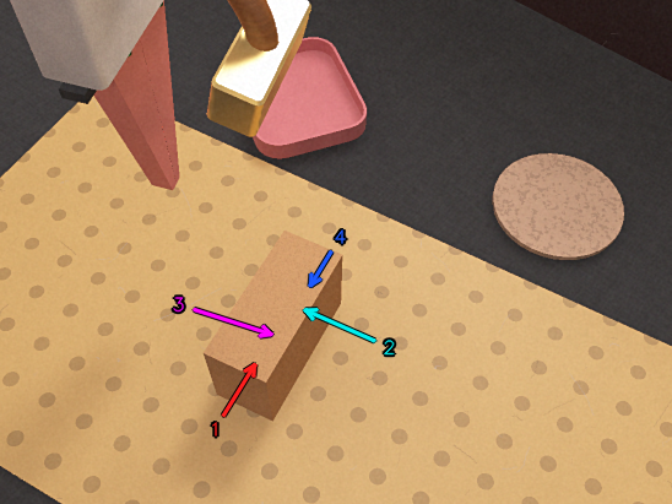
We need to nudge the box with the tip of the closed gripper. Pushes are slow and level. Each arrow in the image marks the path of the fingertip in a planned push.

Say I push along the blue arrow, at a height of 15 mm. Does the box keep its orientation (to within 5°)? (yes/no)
yes
